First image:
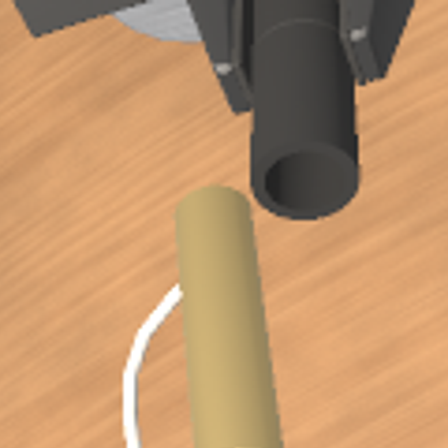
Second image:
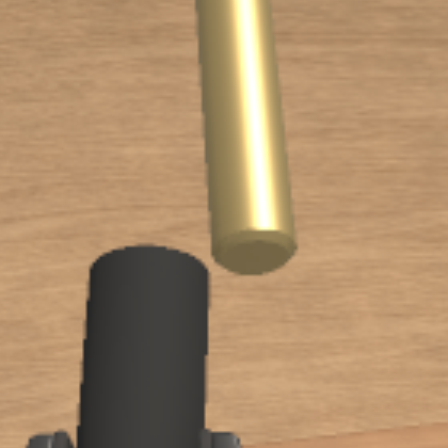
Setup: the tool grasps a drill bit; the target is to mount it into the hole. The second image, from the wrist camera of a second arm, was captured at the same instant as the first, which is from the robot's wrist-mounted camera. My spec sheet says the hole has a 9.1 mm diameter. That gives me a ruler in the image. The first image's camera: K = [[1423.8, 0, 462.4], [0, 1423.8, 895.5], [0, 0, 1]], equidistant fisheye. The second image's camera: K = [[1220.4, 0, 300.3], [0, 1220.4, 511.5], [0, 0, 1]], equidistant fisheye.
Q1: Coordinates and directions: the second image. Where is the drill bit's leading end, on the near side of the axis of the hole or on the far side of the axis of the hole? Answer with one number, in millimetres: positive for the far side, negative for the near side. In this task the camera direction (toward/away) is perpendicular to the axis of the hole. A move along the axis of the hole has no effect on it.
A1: -1.6
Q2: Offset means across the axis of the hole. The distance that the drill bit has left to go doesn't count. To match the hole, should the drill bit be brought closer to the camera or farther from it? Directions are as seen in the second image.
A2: Farther
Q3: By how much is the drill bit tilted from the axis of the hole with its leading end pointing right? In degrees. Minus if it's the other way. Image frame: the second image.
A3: +5
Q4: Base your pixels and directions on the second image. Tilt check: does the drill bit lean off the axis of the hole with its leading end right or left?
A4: right
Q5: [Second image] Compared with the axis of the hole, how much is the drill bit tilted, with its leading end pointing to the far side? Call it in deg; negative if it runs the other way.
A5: -1
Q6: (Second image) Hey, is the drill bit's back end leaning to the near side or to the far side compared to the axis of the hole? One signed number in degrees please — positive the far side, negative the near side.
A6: +1
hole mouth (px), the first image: (305, 181)
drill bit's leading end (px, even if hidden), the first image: (212, 209)
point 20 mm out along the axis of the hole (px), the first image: (308, 305)
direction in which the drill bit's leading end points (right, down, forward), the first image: [-0.17, -0.92, 0.35]
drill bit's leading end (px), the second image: (255, 258)
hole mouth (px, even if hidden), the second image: (149, 275)
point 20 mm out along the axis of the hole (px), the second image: (160, 117)
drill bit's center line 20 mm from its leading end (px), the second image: (241, 102)
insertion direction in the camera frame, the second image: [0.00, 0.95, -0.31]
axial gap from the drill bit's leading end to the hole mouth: 1.5 mm
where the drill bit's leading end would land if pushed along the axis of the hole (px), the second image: (254, 271)
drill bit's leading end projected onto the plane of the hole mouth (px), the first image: (212, 200)
